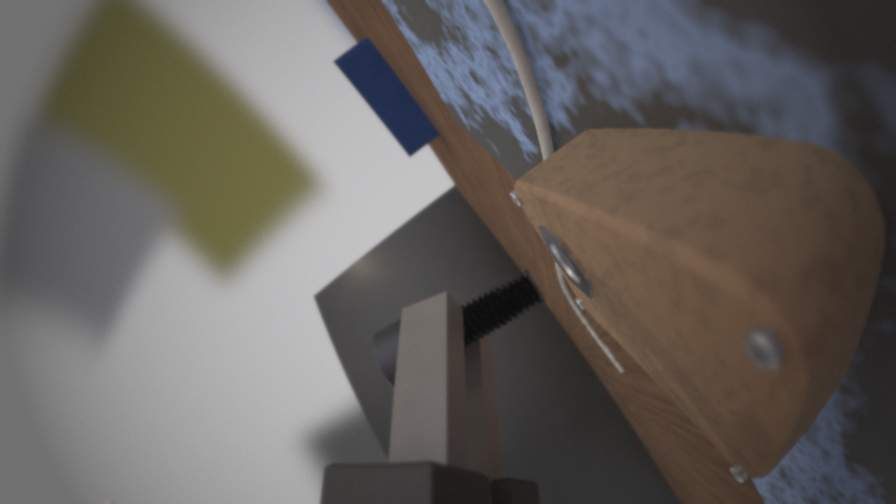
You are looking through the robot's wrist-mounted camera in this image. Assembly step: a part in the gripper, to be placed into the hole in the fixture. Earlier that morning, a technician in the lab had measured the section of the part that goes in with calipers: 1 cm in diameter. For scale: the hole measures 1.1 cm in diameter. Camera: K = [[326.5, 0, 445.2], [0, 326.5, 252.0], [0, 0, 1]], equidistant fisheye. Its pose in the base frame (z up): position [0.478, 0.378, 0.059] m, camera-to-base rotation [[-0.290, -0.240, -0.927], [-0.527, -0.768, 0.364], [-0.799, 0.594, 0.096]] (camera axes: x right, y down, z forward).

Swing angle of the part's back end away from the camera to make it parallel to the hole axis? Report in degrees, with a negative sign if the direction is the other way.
-2.2
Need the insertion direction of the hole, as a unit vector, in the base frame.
[0.00, 0.00, -1.00]
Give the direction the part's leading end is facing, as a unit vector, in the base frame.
[0.02, -0.12, -0.99]
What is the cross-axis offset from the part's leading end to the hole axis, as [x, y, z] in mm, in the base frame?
[-4.4, 0.7, 0.0]
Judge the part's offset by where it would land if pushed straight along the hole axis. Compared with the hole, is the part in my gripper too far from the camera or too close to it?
It's too close to the camera.
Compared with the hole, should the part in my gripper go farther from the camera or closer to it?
It should go farther from the camera.
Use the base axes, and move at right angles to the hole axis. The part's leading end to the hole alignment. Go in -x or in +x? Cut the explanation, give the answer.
-x
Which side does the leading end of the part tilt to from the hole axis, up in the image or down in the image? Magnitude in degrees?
6.5° down
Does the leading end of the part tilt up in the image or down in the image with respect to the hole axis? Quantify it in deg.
6.5° down
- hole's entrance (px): (565, 263)
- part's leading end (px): (536, 285)
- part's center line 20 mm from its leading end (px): (464, 325)
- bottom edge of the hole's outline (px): (577, 280)
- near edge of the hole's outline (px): (568, 260)
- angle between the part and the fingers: 76.7°
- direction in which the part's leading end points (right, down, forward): [0.85, -0.50, -0.16]
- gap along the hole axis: 9.6 mm
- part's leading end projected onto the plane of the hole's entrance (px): (568, 261)
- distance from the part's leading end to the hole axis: 4.5 mm
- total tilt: 6.9°
